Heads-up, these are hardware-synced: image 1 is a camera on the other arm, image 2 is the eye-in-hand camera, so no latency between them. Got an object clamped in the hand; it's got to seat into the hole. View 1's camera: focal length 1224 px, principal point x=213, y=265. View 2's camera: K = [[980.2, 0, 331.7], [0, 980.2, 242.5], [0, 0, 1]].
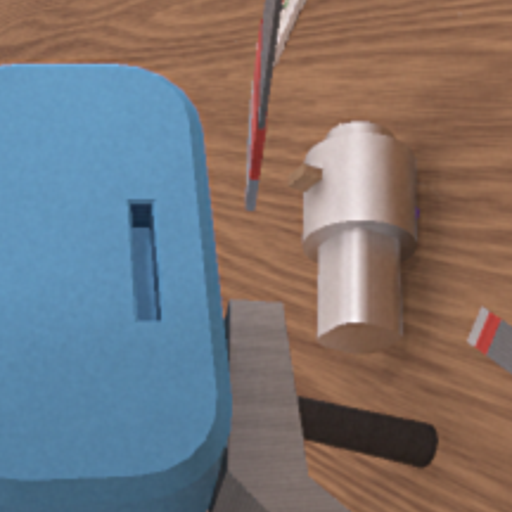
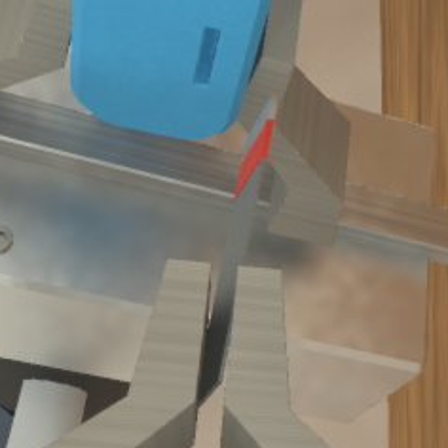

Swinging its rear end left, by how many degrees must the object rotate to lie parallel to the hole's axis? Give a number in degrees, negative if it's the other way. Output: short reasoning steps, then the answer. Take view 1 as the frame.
Leading end at x=252, y=156
10 mm back along its center line: x=263, y=72
If it were straight, that would be at x=270, y=72
The difference has a component of 7.2 px left
At about 13.77 px/mm, that's 7.2 / 13.77 = 0.5 mm
Its rear end leans asin(0.5 / 10) = 3° that way, so its leading end points right
=> -3

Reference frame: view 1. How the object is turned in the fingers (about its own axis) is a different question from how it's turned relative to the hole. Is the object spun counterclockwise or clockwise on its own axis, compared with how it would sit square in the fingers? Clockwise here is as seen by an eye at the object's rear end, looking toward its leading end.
clockwise

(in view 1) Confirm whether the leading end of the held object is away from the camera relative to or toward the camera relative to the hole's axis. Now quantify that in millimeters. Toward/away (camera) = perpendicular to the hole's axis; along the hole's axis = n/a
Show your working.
View 1: leading end at x=252, y=156, hole at x=145, y=258
View 2: leading end at x=262, y=116, hole at x=207, y=58
Let g be the gap along the axis, d the offset away from view 1's camera, and s the offset to the right in view 1
s ≈ 7.2 mm
In view 1 it looks 9.1 mm out along the axis: 0.54 g + 0.84 d - 0.05 s = 9.1
In view 2 it looks 5.8 mm out along the axis: 0.77 g - 0.62 d + 0.16 s = 5.8
Solving: g = 10.0 mm, d = 4.9 mm
=> 4.9 mm away

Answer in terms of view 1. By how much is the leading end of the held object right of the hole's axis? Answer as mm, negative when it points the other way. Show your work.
Leading end at x=252, y=156, hole at x=145, y=258
Gap along the axis ≈ 10.0 mm
Pushed straight in, it lands at x=236, y=226
Its miss has a component of 84.2 px right
Scale that way ≈ 11.74 px/mm
Offset = 84.2 / 11.74 = 7.2 mm
=> 7.2

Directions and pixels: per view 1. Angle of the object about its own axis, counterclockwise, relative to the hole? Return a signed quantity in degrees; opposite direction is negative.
-8
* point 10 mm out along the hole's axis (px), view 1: x=153, y=189
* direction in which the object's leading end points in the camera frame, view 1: [-0.05, 0.53, 0.84]
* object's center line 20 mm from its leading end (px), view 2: x=235, y=250
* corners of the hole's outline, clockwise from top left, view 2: x=205, y=28, x=220, y=31, x=207, y=86, x=194, y=83
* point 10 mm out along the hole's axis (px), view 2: x=196, y=118
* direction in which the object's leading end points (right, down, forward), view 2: [0.12, -0.85, 0.52]
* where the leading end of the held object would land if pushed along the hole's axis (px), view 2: x=270, y=57

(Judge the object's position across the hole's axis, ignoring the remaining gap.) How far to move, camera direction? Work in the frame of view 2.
2.6 mm away from the camera.

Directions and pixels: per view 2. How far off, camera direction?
2.6 mm too close to the camera.
